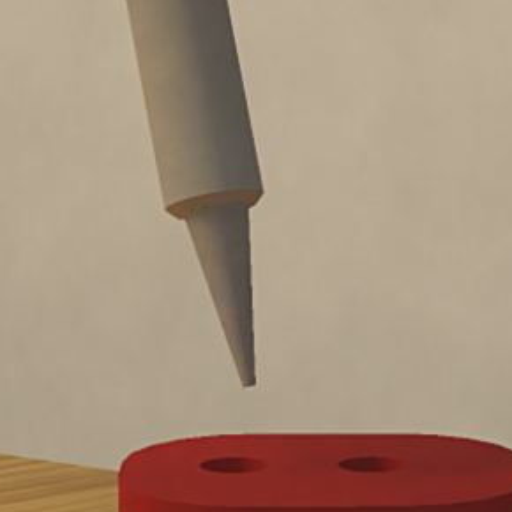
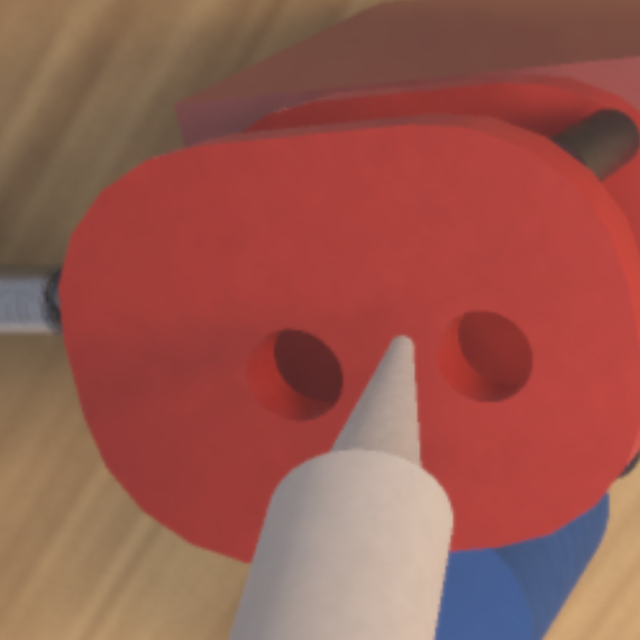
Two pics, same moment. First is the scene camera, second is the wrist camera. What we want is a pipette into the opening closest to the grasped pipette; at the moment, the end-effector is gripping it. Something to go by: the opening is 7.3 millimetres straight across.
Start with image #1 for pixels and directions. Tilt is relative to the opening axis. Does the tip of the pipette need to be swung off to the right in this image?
No.
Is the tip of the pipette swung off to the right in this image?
Yes.
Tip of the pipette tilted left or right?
Right
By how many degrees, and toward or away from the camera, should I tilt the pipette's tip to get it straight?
18 degrees, away from the camera.
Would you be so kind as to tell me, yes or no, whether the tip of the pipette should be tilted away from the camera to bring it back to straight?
Yes
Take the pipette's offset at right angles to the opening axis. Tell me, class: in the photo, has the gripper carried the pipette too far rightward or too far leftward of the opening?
It has carried it too far rightward.
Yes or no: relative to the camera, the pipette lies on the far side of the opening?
No
